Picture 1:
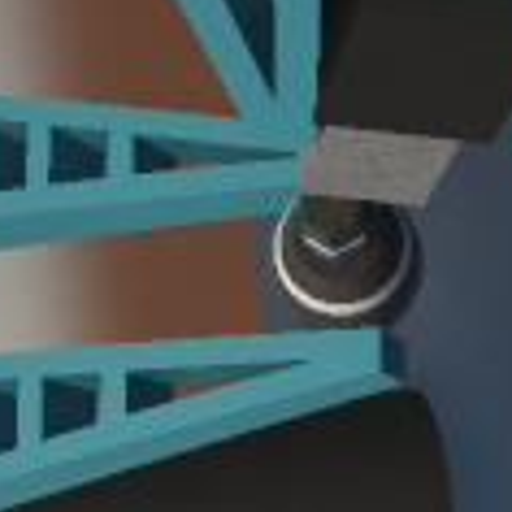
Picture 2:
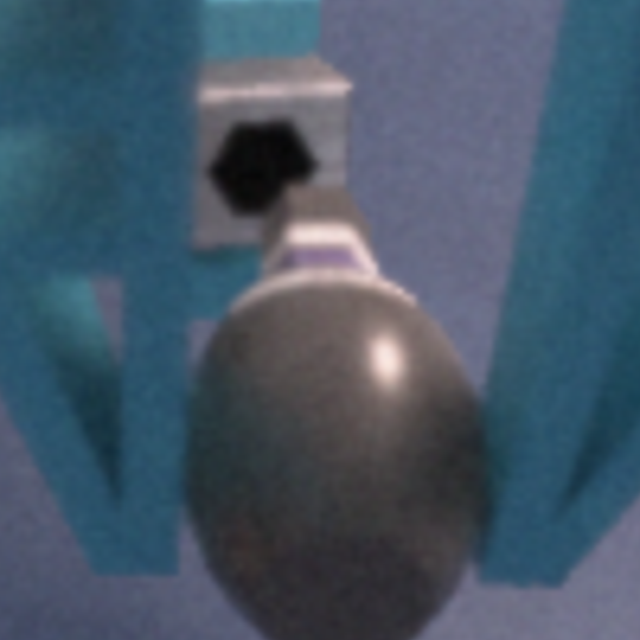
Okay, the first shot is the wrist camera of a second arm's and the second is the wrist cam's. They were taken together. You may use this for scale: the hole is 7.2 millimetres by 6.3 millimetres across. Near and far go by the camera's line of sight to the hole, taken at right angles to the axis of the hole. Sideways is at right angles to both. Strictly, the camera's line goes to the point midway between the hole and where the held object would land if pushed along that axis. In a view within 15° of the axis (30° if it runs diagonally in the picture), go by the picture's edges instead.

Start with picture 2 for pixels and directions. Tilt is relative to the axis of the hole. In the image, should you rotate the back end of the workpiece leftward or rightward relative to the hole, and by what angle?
Rightward, 12.5°
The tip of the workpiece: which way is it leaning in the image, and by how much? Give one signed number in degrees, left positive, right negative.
-12.5°
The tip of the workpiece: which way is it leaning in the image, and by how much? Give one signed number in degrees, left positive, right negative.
-12.5°
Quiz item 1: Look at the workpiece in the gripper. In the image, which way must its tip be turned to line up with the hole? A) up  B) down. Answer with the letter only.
B
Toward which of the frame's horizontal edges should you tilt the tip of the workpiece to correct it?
Toward the bottom edge
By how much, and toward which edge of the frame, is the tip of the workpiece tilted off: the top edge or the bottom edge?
17.2° toward the top edge
